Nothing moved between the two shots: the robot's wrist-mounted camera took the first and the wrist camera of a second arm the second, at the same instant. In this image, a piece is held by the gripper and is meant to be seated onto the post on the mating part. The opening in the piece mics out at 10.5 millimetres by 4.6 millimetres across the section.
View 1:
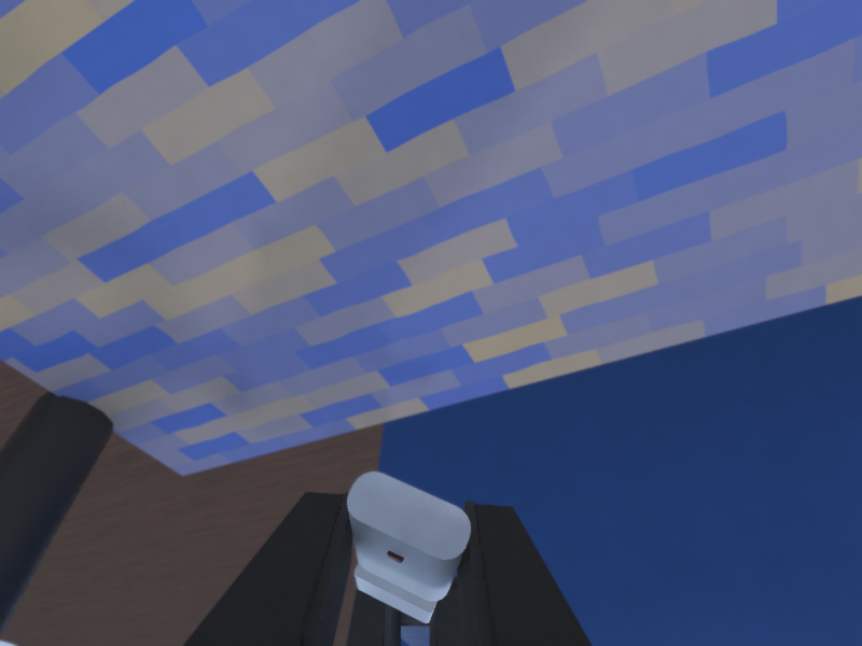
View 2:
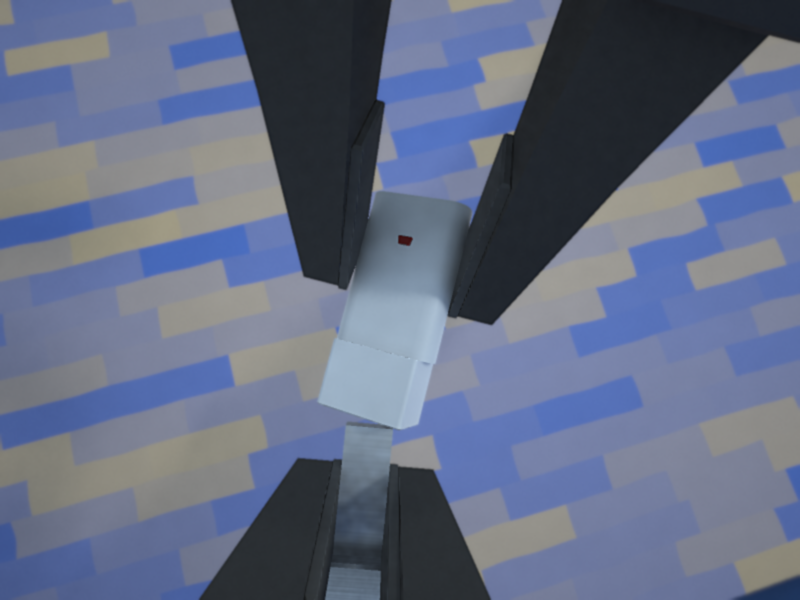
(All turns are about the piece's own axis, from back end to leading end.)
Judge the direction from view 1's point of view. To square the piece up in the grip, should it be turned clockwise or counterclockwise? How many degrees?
counterclockwise, 20.4 degrees
